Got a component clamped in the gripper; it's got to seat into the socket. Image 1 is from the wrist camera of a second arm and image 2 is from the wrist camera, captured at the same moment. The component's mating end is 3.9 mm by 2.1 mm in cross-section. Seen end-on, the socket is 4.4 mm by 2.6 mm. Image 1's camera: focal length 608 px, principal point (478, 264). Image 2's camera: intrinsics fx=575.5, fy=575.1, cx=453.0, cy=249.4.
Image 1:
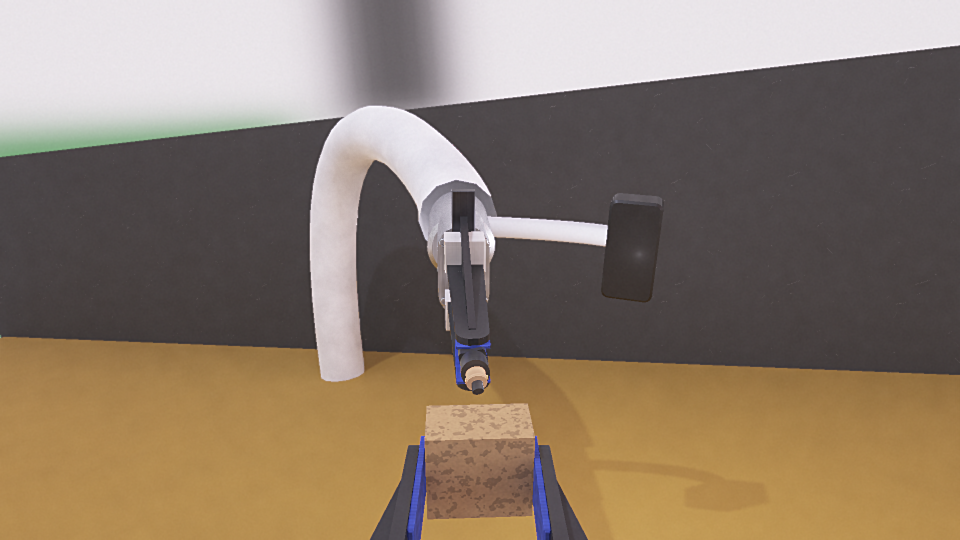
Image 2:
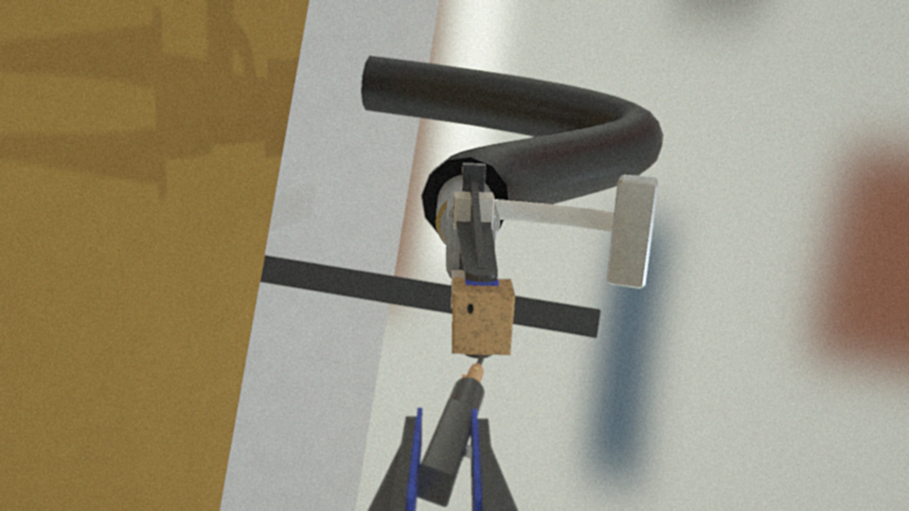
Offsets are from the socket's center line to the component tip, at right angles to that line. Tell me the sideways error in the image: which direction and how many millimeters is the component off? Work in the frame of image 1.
Left, 5 mm
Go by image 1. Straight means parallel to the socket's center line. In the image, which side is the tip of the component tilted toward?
Right
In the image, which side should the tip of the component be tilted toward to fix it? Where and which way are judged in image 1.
Left
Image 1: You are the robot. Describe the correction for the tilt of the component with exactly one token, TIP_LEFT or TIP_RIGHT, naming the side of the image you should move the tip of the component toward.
TIP_LEFT
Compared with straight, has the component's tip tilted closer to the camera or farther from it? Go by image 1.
Closer to the camera.
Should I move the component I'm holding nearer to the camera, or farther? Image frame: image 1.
I should move it farther.
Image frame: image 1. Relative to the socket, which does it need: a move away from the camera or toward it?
away
